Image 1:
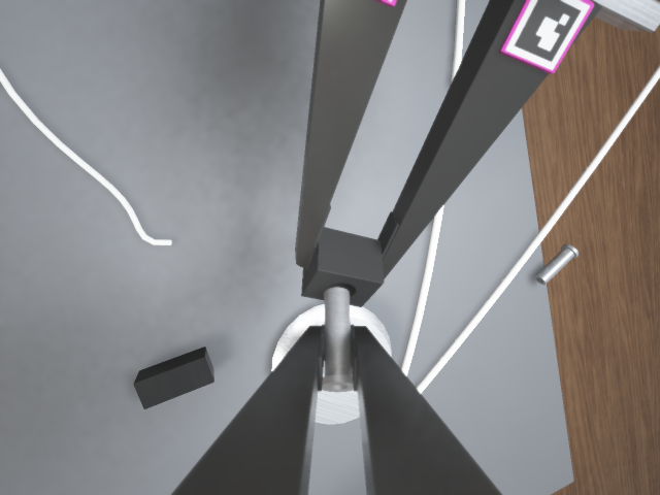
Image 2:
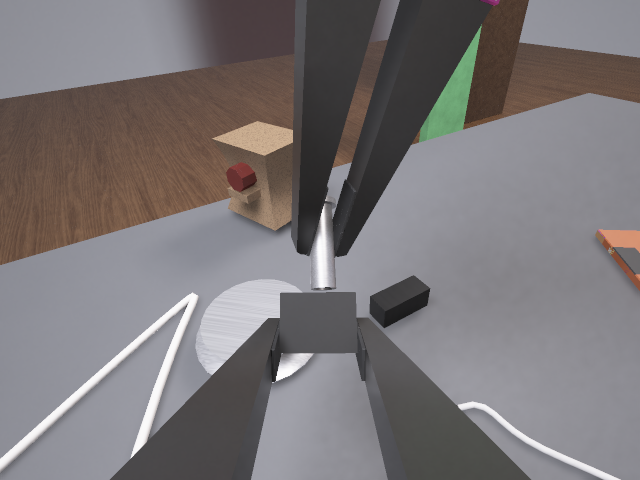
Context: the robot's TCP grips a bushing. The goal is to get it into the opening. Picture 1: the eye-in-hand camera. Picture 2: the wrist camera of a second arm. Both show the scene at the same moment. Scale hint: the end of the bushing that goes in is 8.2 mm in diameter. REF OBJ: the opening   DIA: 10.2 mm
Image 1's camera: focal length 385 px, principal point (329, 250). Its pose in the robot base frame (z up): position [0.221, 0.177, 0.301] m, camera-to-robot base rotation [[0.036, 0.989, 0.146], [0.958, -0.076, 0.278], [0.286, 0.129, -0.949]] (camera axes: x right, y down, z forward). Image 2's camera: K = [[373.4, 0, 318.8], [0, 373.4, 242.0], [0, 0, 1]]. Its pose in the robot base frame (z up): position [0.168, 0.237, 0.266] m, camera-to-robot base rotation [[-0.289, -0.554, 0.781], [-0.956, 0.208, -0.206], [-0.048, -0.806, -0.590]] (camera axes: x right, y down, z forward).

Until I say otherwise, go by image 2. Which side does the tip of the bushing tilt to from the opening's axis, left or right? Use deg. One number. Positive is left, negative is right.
-2

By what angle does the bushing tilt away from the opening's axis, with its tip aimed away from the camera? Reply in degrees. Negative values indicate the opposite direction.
-2
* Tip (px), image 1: (336, 293)
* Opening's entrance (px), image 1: (341, 290)
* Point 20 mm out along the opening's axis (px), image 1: (341, 347)
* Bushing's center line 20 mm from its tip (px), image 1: (337, 352)
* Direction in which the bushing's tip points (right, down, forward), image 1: [-0.01, -0.83, 0.56]
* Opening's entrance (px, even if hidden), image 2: (317, 294)
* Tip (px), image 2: (323, 288)
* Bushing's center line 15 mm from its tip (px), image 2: (321, 244)
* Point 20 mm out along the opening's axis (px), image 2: (317, 234)
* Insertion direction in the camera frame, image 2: [0.01, 0.98, -0.21]
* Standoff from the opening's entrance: 0.2 cm
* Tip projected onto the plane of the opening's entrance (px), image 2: (323, 294)
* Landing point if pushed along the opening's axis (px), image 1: (336, 288)

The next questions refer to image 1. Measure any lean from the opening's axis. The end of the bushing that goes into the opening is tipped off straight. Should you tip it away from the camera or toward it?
away

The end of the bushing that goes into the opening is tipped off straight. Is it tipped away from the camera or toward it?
toward

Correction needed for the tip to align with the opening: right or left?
Right

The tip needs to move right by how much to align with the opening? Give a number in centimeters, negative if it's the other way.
0.1
